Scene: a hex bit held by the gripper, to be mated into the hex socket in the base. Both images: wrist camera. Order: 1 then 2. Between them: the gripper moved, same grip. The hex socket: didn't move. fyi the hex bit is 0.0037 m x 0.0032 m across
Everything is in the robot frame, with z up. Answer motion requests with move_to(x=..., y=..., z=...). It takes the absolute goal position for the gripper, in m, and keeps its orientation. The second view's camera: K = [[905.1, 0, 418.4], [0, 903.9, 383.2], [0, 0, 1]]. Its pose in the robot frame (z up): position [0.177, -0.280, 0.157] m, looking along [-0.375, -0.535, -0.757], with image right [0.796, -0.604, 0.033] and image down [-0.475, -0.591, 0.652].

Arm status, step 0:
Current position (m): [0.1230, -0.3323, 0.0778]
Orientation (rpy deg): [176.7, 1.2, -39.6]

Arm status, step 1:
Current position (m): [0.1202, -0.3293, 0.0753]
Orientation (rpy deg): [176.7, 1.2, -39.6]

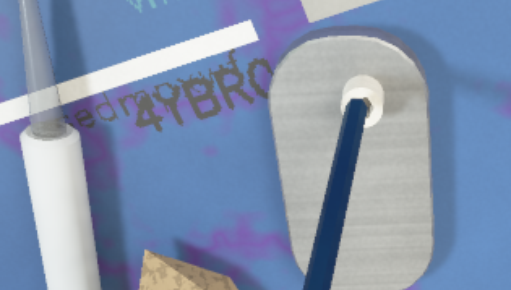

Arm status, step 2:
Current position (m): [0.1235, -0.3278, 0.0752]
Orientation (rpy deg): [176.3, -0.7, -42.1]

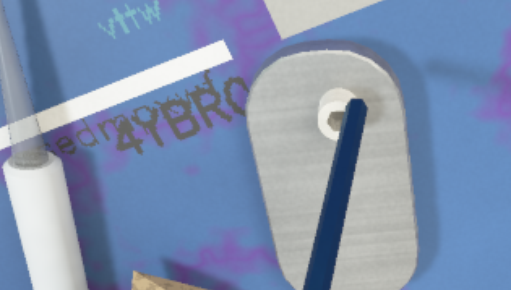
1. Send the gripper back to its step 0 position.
move_to(x=0.1230, y=-0.3323, z=0.0778)
